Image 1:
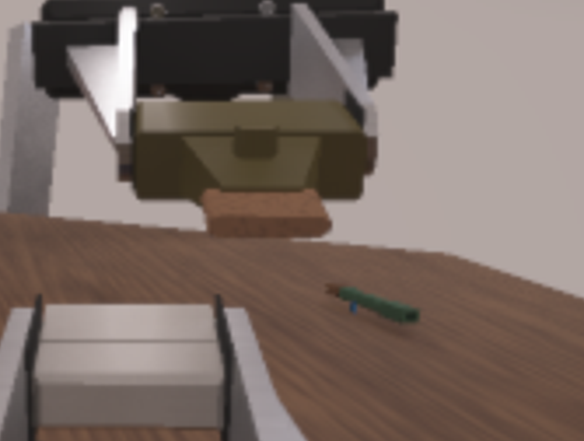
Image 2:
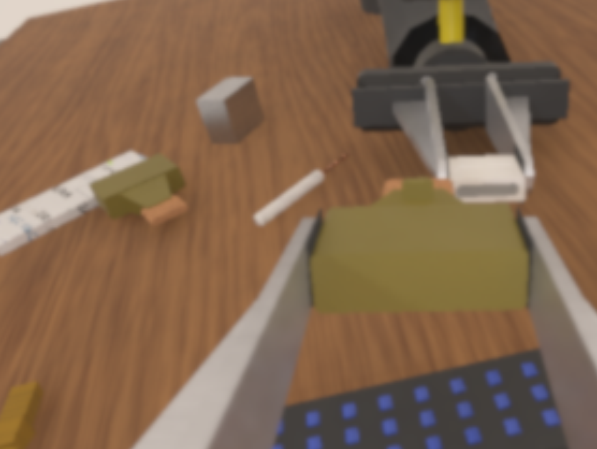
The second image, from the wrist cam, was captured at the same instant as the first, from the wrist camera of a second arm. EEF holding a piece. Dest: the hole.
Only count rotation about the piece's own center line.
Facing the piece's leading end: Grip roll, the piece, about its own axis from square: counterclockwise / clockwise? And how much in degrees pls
1° clockwise

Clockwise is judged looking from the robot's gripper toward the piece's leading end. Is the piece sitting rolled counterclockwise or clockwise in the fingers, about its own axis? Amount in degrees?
1° counterclockwise

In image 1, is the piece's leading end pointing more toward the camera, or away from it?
toward

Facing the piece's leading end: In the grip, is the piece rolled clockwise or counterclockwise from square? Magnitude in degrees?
1° clockwise
